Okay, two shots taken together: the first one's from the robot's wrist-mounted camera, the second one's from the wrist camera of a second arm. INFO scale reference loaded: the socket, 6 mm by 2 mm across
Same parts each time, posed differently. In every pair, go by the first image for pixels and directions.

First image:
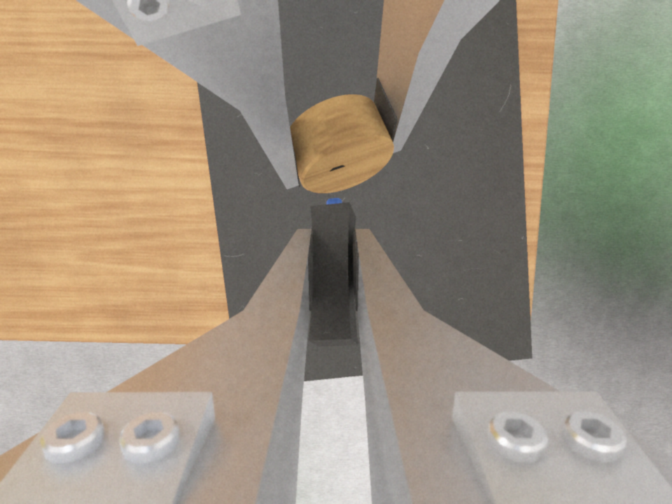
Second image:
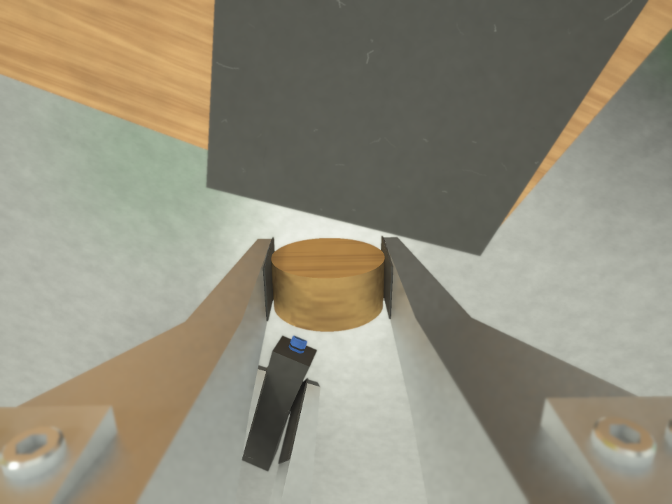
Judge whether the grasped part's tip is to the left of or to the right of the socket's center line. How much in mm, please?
Left, 5.3 mm
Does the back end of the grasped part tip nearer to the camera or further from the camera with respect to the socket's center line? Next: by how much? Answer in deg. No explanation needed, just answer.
Nearer, 5°
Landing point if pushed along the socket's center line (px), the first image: (323, 173)

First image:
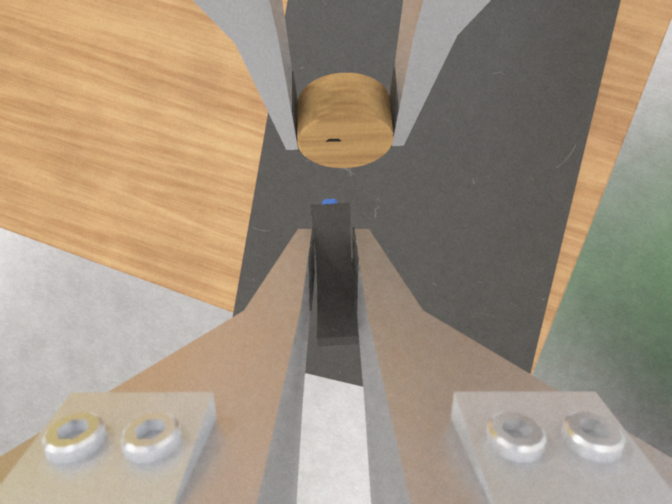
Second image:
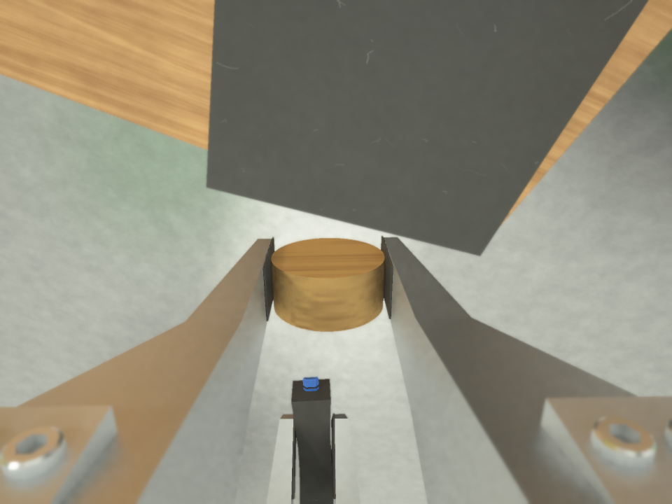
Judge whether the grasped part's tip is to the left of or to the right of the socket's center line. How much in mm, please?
Left, 2.2 mm
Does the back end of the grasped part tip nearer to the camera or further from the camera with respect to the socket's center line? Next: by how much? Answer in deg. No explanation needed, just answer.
Nearer, 1°
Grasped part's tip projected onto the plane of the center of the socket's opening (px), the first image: (327, 138)

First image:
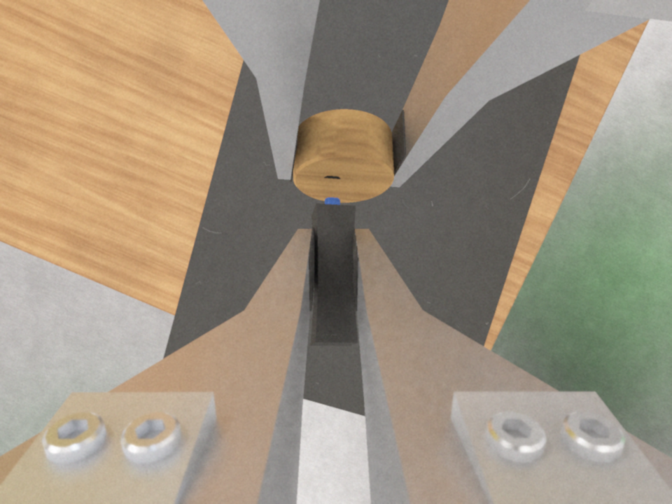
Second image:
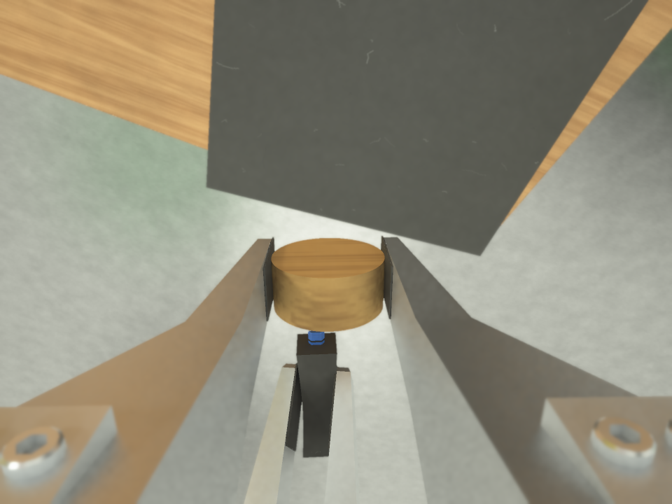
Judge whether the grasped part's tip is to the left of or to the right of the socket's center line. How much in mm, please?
Right, 0.1 mm
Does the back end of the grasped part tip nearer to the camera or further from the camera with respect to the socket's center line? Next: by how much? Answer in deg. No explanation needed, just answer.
Further, 4°
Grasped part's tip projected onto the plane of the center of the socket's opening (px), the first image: (332, 177)

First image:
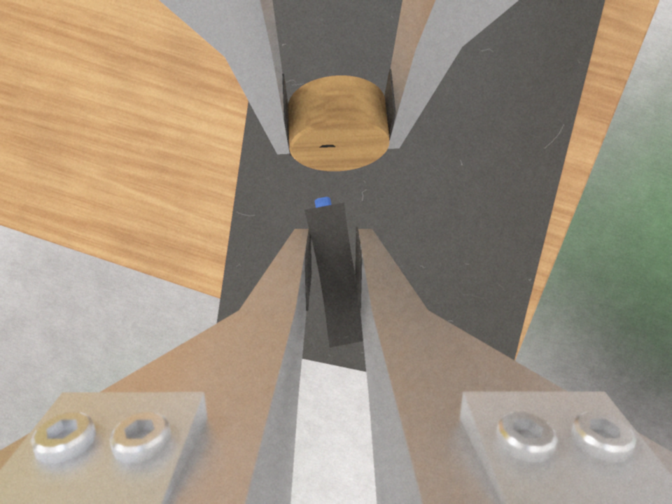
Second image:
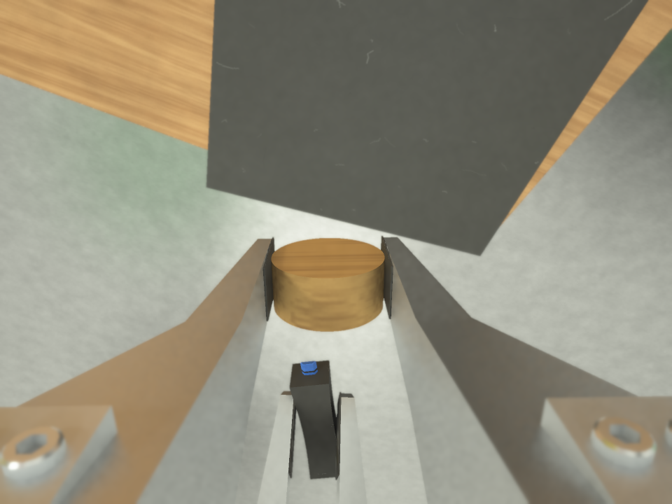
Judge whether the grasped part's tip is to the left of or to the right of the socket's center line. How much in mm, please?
Left, 3.0 mm
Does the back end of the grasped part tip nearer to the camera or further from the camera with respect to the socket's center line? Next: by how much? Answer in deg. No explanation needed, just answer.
Further, 6°
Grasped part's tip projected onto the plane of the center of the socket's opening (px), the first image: (319, 146)

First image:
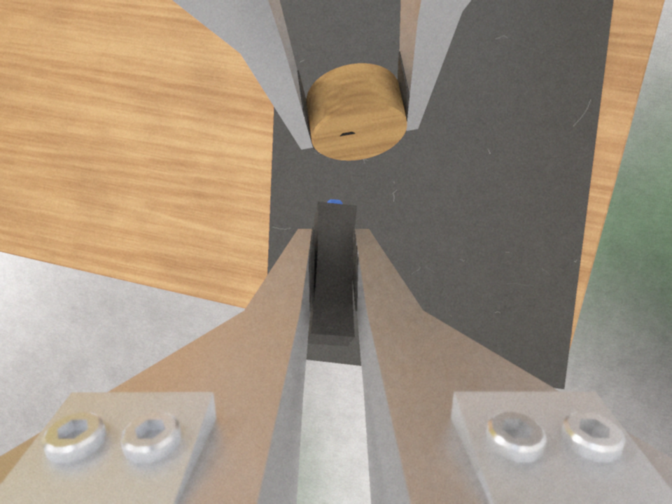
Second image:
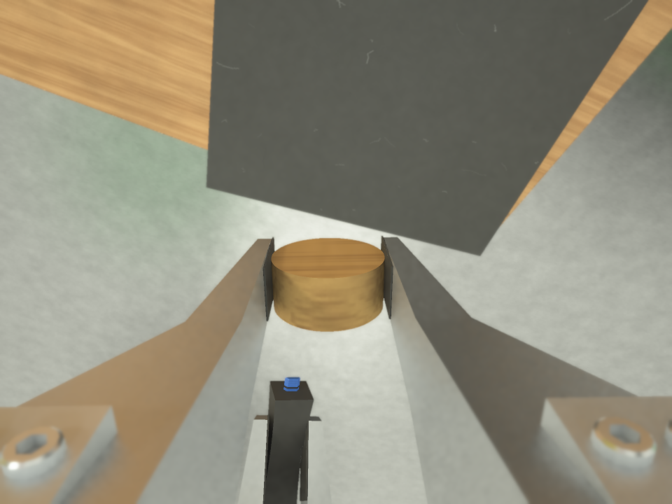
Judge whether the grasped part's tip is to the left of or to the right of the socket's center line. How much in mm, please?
Left, 8.2 mm
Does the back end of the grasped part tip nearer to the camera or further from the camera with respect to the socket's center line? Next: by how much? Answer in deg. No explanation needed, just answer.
Nearer, 6°
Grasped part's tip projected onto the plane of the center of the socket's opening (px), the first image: (325, 137)
